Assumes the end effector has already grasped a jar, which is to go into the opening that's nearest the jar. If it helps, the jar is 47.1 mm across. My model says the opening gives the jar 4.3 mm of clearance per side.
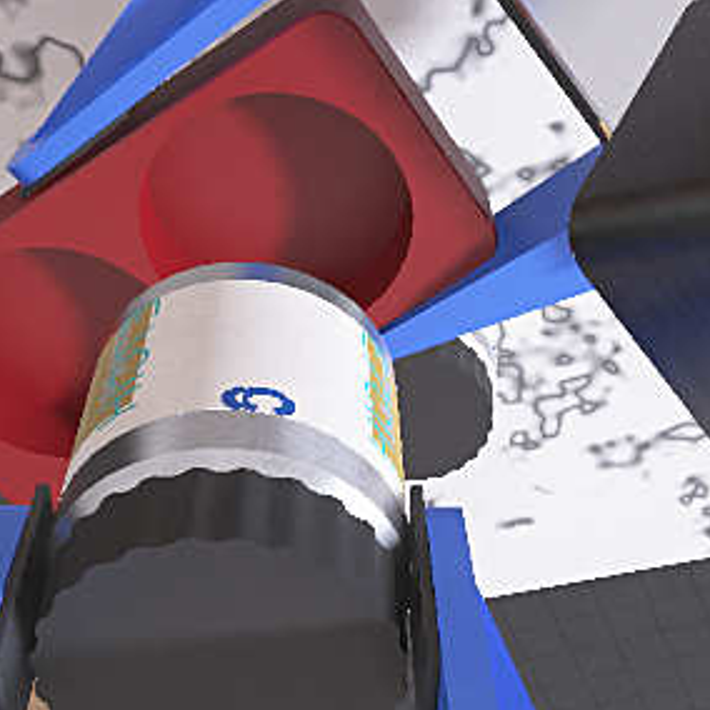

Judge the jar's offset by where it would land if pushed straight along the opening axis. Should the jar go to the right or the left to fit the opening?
It should go to the right.

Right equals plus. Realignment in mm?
3 mm

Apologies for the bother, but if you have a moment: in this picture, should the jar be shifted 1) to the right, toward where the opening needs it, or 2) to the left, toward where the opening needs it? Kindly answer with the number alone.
1

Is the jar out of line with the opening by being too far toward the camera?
Yes

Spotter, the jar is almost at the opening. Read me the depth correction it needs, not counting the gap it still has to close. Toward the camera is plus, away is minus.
-3 mm

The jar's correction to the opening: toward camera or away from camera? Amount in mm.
Away from camera, 3 mm.
